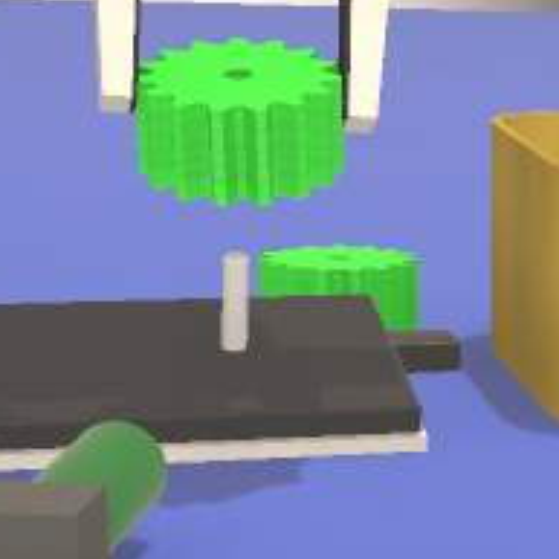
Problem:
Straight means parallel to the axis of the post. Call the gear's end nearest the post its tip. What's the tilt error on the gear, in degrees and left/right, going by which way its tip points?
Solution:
4.0° right
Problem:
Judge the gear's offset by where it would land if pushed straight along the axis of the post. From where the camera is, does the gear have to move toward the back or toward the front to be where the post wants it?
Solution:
back
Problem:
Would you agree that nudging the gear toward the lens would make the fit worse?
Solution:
Yes
